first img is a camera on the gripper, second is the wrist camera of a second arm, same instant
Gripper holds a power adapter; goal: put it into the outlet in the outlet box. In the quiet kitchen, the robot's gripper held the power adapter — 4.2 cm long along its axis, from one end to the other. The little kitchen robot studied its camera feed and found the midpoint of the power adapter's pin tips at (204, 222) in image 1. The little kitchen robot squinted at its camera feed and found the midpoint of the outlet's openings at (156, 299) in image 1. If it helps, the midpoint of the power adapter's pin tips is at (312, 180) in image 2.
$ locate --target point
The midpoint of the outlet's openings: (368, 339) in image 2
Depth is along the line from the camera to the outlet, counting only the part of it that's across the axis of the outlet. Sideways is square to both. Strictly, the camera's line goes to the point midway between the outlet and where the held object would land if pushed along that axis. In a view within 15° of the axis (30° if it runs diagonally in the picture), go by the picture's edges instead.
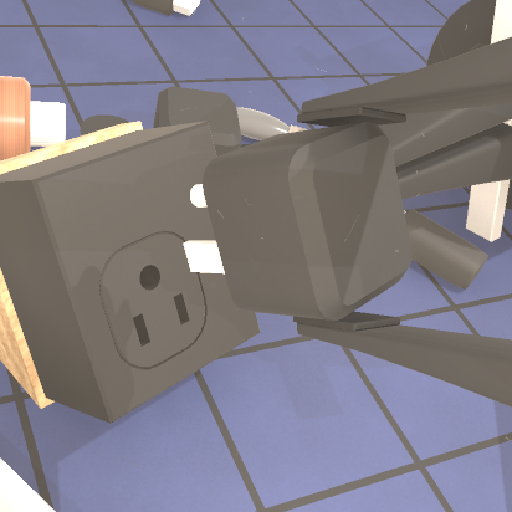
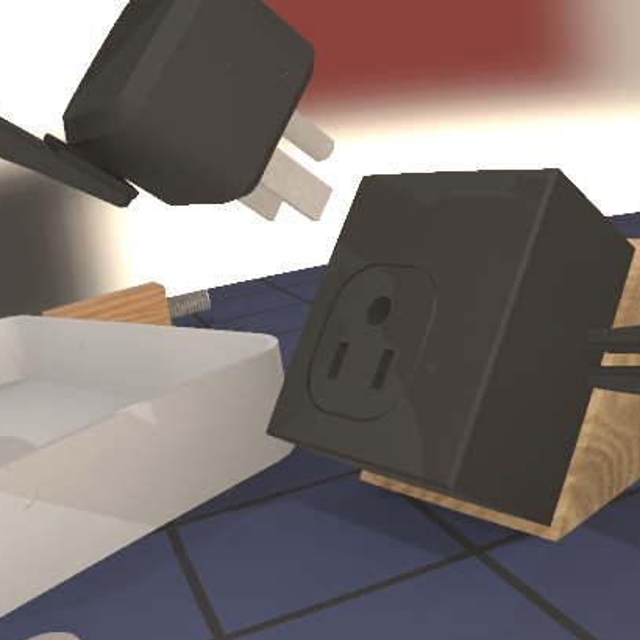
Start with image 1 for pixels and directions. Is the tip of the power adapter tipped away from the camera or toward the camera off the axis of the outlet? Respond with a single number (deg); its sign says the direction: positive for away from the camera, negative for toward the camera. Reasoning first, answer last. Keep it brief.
If it were straight, the power adapter would be seen about 40° from end-on
It's seen about 40° from end-on
Its back end leans 40 - 40 = 0°
Final answer: 0
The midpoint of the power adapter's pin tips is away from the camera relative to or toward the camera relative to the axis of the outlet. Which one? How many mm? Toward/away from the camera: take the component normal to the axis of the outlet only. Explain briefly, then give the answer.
Image 1: tip at (204, 222), outlet at (156, 299)
Image 2: tip at (312, 180), outlet at (368, 339)
Let g be the gap along the axis, d the offset away from image 1's camera, and s the offset downward in image 1
s ≈ -18.2 mm
In image 1 it looks 7.3 mm out along the axis: 0.59 g + 0.8 d + 0.07 s = 7.3
In image 2 it looks 22.1 mm out along the axis: 0.76 g - 0.64 d + 0.14 s = 22.1
Solving: g = 25.6 mm, d = -8.1 mm
Final answer: Toward, 8.1 mm
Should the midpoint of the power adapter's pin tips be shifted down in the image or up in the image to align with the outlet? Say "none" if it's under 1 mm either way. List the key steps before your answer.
Tip at (204, 222), outlet at (156, 299)
Gap along the axis ≈ 25.5 mm
Pushed straight in, it lands at (135, 221)
Its miss has a component of 76.4 px up in the image
Scale that way ≈ 4.19 px/mm
Offset = 76.4 / 4.19 = 18.2 mm
Final answer: Down
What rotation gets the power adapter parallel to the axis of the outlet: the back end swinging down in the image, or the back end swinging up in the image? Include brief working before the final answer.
Tip at (204, 222)
30 mm back along its center line: (311, 220)
If it were straight, that would be at (311, 225)
The difference has a component of 5.1 px up in the image
At about 5.58 px/mm, that's 5.1 / 5.58 = 0.9 mm
Its back end leans asin(0.9 / 30) = 2° that way, so its tip points down in the image
Final answer: Down
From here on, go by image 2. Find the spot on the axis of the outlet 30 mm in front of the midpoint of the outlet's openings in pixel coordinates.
(249, 275)
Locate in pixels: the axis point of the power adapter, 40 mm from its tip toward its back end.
(134, 51)
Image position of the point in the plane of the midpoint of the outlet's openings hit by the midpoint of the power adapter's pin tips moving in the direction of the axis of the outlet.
(405, 244)
